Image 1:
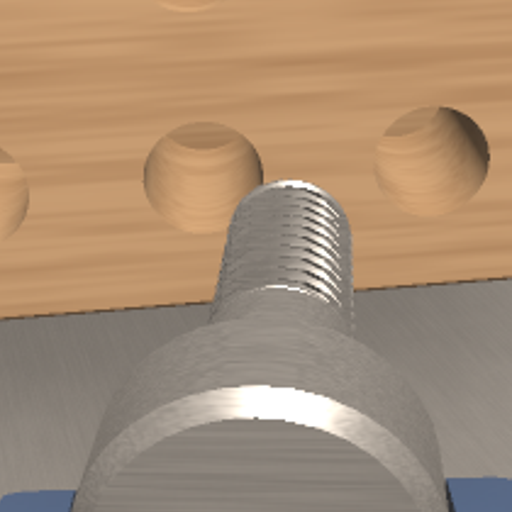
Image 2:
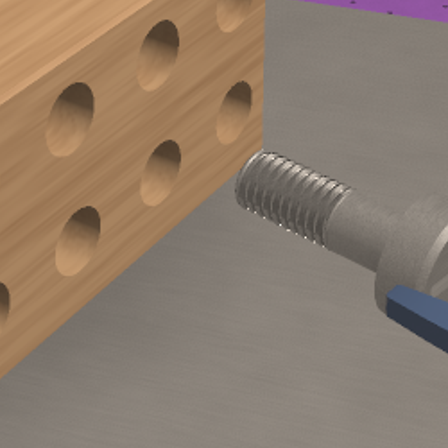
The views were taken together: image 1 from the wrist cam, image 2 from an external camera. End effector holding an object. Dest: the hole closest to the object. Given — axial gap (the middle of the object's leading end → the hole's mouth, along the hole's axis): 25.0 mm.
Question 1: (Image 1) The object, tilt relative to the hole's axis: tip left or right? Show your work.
Tip at [290, 234]
50 mm back along its center line: [271, 426]
If it were straight, that would be at [322, 423]
The difference has a component of 50.5 px left
At about 8.61 px/mm, that's 50.5 / 8.61 = 5.9 mm
Its tail end leans asin(5.9 / 50) = 7° that way, so its tip points right
Final answer: Right
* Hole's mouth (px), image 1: [203, 178]
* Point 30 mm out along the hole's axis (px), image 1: [203, 255]
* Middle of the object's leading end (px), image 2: [254, 177]
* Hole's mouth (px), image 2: [161, 173]
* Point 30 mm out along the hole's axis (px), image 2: [243, 204]
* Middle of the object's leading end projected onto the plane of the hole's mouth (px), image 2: [186, 152]
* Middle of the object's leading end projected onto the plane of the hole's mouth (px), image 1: [279, 173]

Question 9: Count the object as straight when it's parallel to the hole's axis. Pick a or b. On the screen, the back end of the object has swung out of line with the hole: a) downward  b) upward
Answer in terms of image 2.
a
